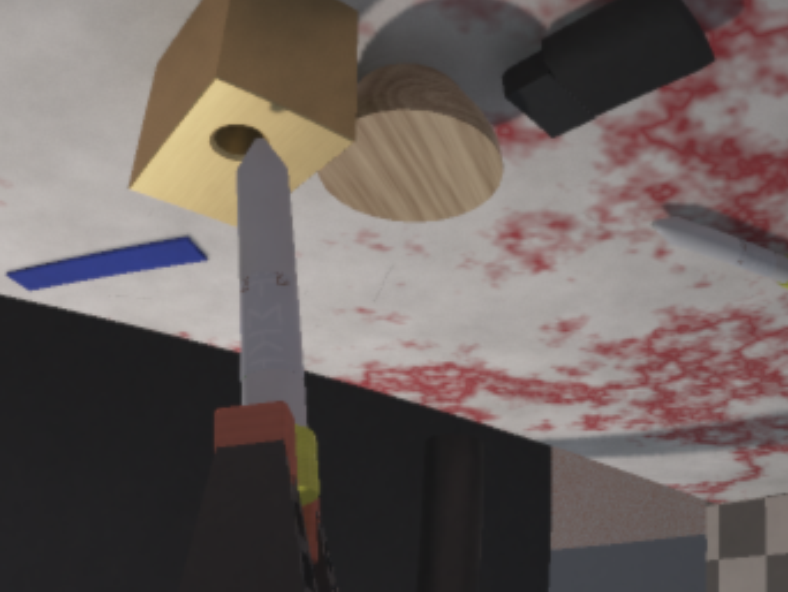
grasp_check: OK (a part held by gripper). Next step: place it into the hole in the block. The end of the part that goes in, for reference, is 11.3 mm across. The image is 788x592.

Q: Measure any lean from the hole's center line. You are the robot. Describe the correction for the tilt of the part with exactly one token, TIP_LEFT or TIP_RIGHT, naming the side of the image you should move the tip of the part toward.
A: TIP_RIGHT
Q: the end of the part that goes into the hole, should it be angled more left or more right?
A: right
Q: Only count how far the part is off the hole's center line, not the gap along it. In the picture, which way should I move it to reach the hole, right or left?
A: left
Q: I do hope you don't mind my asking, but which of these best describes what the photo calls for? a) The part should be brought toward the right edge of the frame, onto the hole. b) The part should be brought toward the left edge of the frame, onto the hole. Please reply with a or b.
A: b
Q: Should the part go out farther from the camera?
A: Yes
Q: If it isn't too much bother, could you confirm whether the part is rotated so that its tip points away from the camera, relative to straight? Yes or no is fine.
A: Yes
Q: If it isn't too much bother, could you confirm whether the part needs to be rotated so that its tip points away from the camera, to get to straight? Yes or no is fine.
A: No
